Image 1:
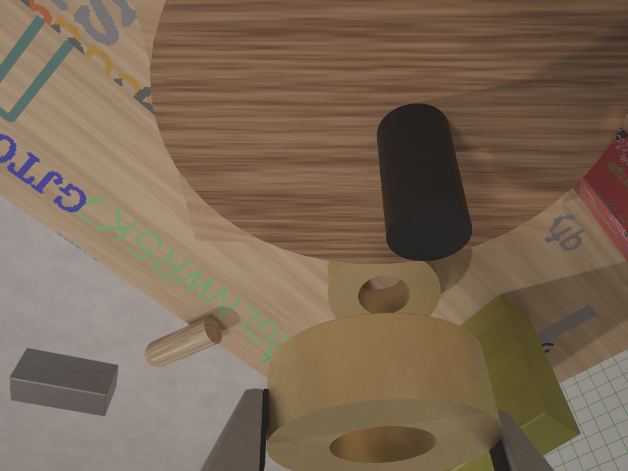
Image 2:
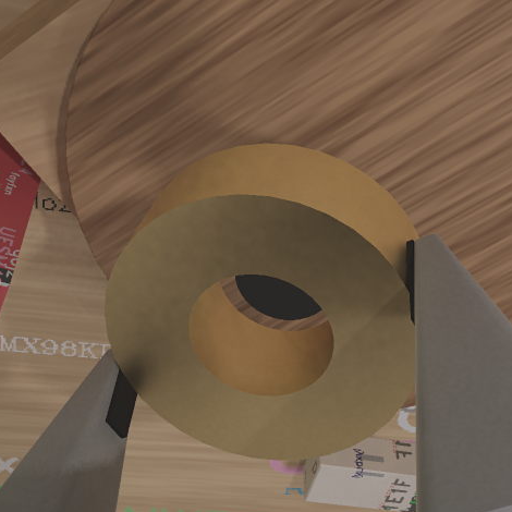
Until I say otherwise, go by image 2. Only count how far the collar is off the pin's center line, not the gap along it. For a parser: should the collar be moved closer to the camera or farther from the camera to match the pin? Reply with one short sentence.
It should be moved farther from the camera.
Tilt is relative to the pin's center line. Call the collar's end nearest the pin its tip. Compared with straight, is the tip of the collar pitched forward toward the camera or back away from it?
The tip is pitched forward toward the camera.
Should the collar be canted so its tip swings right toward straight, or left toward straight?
Left
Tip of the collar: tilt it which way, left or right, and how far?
2° to the left
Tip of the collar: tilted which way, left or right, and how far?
2° to the right
